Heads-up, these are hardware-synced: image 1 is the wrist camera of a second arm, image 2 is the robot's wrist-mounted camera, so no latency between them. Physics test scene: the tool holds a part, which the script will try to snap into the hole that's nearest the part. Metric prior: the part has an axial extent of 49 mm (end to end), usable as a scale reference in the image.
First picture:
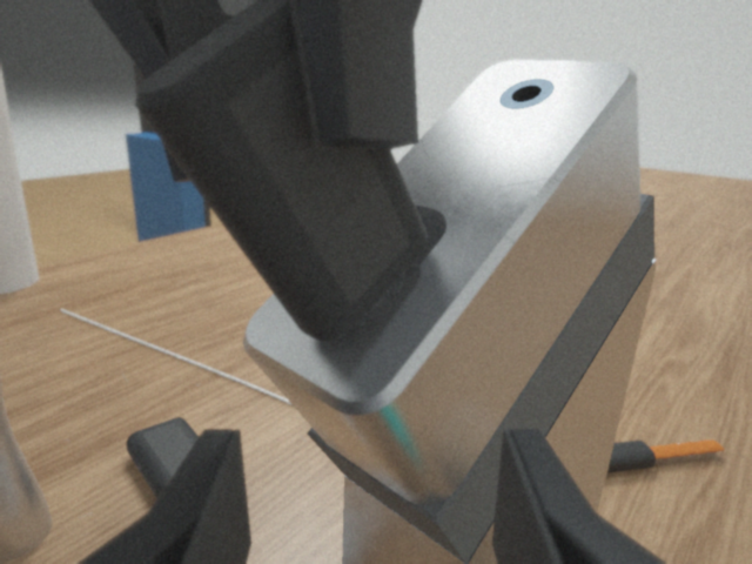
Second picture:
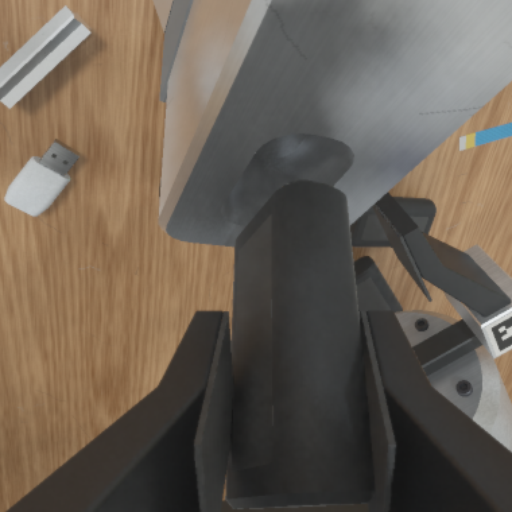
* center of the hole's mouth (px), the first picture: (378, 262)
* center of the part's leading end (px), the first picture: (366, 283)
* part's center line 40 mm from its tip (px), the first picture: (258, 93)
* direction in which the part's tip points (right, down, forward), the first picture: [0.38, 0.67, 0.63]
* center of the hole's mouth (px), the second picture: (283, 188)
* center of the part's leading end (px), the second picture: (287, 217)
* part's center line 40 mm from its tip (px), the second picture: (293, 440)
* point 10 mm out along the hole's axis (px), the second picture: (286, 236)
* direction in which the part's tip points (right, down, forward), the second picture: [-0.03, -0.84, 0.54]
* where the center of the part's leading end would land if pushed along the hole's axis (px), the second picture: (286, 207)
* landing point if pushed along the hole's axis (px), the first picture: (370, 291)
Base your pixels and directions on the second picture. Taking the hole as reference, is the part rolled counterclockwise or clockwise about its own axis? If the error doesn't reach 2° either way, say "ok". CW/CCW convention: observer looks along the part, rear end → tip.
clockwise
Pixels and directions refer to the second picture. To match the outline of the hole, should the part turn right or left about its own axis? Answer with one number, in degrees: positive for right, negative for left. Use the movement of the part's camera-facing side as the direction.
-3
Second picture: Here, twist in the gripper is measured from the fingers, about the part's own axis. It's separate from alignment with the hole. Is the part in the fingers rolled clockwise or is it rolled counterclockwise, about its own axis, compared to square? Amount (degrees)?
clockwise, 26°
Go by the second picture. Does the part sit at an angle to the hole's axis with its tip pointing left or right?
right
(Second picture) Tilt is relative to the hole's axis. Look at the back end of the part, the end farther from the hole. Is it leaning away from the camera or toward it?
Toward it
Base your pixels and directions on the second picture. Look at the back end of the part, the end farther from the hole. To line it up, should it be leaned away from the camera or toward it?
Away
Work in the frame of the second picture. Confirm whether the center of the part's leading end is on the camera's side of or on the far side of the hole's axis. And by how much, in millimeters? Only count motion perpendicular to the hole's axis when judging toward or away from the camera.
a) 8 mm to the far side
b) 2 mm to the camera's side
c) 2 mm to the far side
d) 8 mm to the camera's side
a
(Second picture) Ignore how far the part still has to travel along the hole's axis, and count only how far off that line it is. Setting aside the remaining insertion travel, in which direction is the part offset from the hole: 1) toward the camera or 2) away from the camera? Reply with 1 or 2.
2
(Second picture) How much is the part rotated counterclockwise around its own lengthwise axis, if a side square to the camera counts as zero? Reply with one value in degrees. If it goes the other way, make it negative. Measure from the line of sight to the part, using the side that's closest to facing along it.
-26
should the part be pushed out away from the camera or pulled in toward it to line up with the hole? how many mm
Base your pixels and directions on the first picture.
pushed out away from the camera, 7 mm
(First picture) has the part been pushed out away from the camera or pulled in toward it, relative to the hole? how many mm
pulled in toward the camera, 7 mm
